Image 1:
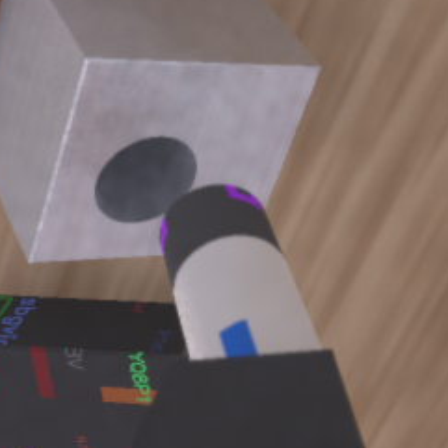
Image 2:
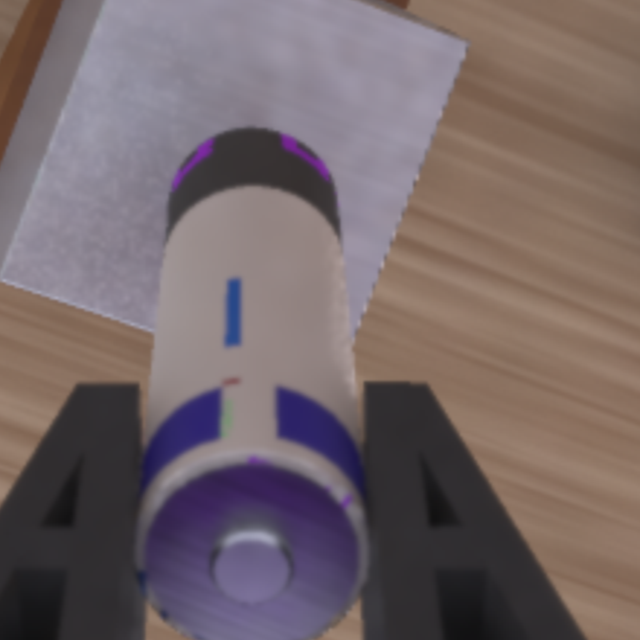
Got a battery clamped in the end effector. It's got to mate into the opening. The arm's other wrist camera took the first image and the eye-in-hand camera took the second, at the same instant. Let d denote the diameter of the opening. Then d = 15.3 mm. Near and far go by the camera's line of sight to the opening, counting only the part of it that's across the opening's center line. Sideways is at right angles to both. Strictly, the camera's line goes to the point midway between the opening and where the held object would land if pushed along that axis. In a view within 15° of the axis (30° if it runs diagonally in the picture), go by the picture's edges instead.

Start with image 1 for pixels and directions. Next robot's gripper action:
Tilt the battery's back end 8 degrees to the right and 14 degrees further from the camera, pivoting on its tip. Move the battery 4.2 mm to the left and 0.9 mm further from the camera. Then push it straight in.

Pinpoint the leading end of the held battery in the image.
(213, 228)

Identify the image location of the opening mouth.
(146, 180)

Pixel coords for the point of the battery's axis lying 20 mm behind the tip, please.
(245, 324)

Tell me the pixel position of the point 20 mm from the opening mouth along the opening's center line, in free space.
(203, 275)

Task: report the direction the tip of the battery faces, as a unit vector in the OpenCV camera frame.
[-0.21, -0.48, 0.85]

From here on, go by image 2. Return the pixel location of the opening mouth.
(248, 207)

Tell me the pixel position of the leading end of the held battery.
(253, 204)

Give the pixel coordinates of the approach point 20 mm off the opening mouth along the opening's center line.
(290, 261)

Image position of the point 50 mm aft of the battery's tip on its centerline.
(251, 557)

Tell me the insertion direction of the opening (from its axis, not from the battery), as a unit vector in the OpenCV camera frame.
[-0.16, -0.10, 0.98]

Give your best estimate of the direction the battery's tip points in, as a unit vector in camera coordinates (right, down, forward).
[0.02, -0.31, 0.95]

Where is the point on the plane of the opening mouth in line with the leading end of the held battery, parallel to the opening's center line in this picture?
(225, 169)

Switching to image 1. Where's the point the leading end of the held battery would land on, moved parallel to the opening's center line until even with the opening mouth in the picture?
(170, 161)
